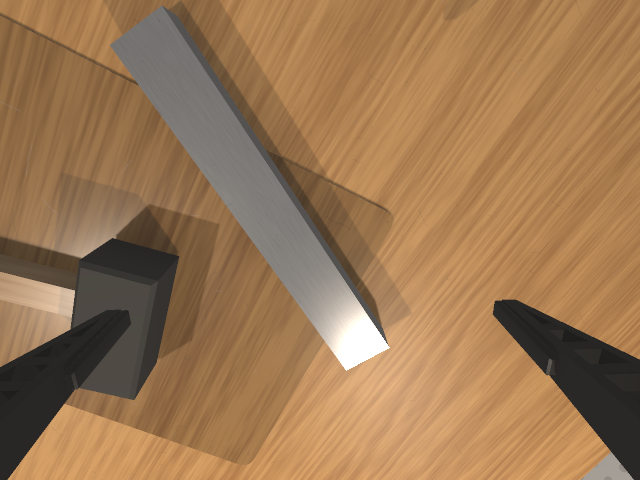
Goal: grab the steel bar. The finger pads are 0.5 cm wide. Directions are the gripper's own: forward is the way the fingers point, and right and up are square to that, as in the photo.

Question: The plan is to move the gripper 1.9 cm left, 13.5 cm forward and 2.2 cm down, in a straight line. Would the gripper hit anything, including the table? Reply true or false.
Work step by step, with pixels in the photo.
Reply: Path of the gripper's tip: (313, 311) to (283, 237)
Height above the table: 16.9 cm to 3.4 cm
Nothing is in the way.
Answer: false

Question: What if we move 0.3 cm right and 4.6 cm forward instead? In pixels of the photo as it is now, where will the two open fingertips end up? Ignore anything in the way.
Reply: (187, 258) and (451, 252)

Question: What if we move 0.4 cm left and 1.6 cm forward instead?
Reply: (139, 292) and (459, 284)
